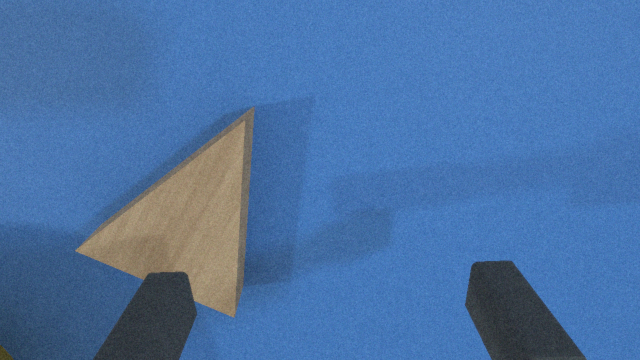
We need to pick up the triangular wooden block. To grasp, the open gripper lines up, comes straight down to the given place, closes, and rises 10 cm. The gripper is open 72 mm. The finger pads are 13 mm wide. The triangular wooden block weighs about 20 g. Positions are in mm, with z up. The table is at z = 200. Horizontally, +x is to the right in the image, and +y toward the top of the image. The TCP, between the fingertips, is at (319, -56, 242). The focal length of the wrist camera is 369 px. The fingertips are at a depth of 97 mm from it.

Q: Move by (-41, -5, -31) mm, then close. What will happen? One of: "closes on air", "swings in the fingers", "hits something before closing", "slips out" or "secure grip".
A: hits something before closing

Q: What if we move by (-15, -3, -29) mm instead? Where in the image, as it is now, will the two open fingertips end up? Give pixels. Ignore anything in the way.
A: (178, 241) and (390, 233)

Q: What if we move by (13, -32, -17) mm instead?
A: (260, 331) and (471, 324)

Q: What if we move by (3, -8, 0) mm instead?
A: (208, 317) and (472, 309)
